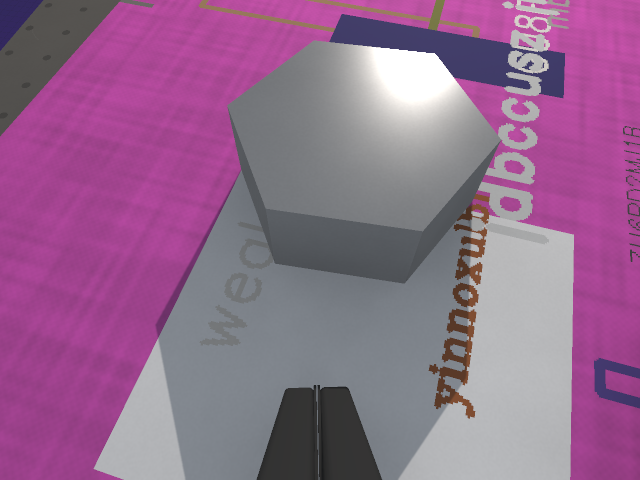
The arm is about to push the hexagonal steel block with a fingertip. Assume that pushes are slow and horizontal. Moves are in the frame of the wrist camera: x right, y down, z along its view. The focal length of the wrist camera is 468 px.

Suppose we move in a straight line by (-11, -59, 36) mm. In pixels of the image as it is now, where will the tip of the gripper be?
(282, 178)

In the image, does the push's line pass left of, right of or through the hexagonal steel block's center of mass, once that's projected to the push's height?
Left of it

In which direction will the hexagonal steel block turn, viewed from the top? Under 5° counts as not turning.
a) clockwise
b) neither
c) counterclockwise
a

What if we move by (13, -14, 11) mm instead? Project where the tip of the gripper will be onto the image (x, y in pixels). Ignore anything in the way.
(365, 335)

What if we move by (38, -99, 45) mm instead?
(431, 63)
